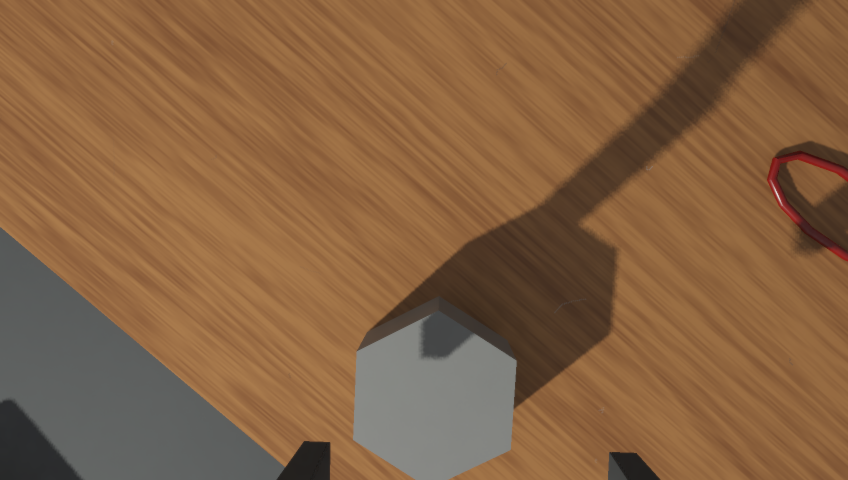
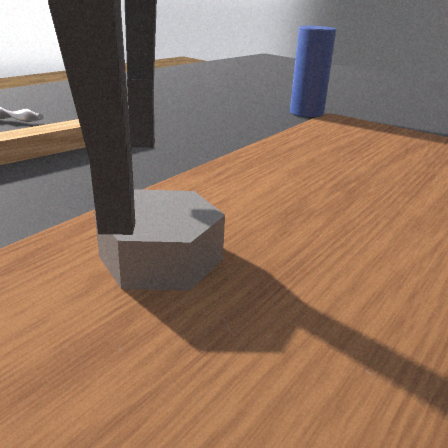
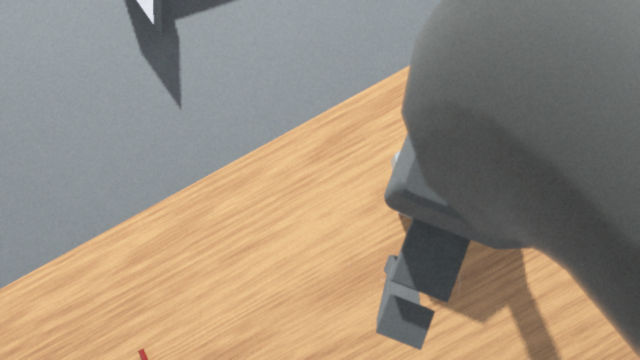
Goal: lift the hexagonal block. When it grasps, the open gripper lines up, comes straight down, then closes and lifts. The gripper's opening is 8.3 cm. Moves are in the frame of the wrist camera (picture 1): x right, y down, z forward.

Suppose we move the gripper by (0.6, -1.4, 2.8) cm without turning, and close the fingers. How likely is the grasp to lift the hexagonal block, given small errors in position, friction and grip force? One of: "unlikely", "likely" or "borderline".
borderline

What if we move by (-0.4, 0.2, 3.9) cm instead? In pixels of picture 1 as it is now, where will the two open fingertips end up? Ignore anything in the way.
(338, 422) and (561, 430)

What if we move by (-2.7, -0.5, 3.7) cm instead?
(276, 404) and (500, 412)

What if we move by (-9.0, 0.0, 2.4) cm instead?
(84, 431) and (321, 440)
